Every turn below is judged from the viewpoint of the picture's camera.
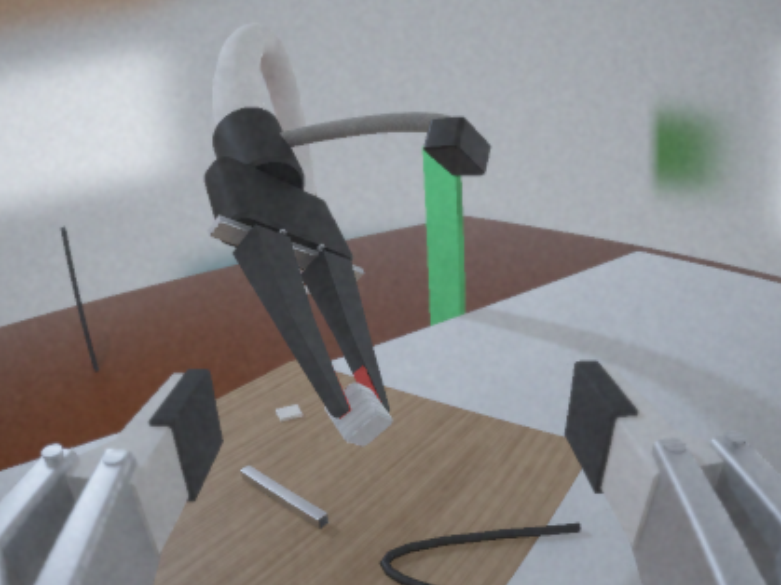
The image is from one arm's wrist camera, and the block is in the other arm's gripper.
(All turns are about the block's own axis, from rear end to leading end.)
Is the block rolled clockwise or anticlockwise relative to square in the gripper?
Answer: clockwise
